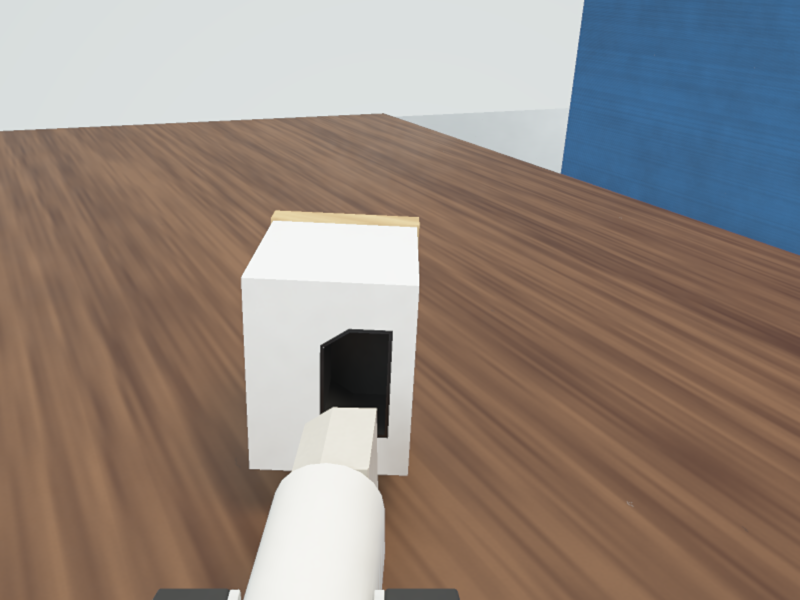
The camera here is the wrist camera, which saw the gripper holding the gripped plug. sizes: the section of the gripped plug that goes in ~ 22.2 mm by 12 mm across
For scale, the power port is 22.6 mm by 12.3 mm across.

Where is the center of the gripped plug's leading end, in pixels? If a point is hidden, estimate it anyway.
x=342, y=461
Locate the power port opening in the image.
x=355, y=384
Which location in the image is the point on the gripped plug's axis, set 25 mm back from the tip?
x=322, y=573
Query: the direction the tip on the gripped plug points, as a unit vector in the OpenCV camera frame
[0.04, -0.43, 0.90]
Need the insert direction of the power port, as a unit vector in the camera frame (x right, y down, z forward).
[0.01, -0.40, 0.92]
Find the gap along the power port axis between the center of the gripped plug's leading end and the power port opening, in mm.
20.2 mm
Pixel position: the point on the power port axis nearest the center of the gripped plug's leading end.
x=347, y=444
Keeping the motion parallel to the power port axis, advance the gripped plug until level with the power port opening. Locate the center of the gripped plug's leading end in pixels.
x=350, y=399
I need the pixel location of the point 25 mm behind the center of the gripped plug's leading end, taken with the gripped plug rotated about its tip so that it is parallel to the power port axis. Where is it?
x=328, y=569
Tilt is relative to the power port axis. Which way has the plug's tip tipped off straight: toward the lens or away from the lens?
Toward the lens, by 2°.
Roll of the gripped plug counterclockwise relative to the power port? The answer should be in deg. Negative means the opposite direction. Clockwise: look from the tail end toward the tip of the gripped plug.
+3
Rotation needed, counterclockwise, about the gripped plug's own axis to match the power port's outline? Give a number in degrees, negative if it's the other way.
-3
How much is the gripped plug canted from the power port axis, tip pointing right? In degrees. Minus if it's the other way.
+2
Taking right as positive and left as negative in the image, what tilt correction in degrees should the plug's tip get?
-2°
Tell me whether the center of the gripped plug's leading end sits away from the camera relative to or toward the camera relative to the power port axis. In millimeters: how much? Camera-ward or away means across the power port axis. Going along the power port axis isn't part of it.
away, 3.6 mm
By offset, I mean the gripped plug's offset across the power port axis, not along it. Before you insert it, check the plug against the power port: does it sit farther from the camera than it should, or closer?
Farther
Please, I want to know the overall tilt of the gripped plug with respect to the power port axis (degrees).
3 degrees
